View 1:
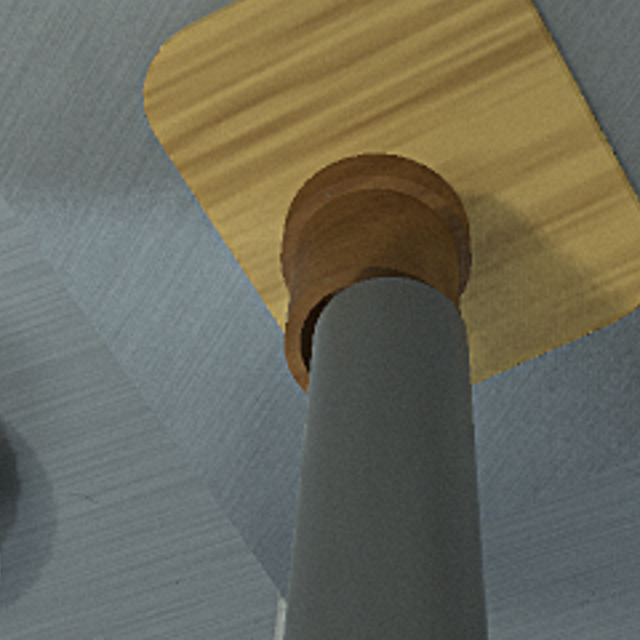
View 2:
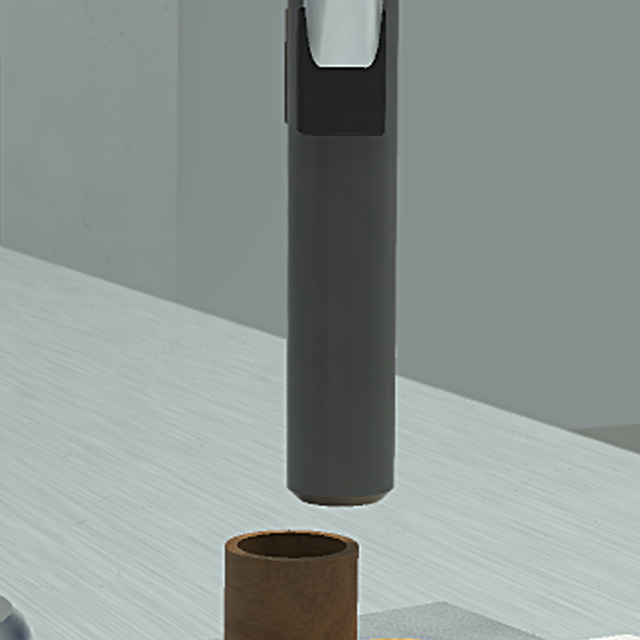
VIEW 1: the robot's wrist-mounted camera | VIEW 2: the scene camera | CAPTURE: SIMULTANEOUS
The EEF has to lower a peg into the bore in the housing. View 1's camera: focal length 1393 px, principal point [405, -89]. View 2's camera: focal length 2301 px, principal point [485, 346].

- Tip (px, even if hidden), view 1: [390, 332]
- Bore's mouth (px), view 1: [373, 344]
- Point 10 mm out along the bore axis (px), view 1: [371, 396]
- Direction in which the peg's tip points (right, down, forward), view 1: [0.00, -0.33, 0.94]
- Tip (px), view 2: [340, 497]
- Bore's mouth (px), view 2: [292, 544]
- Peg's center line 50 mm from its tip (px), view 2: [342, 197]
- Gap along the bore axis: 8.5 mm
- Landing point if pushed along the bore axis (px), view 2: [339, 547]
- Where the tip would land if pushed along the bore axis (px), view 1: [391, 291]
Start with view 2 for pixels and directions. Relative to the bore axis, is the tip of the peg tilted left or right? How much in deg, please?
Right, 1°
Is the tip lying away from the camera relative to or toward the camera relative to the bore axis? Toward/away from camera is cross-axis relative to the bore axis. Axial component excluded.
Toward
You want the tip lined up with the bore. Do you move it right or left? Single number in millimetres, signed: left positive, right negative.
7.9
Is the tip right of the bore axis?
Yes
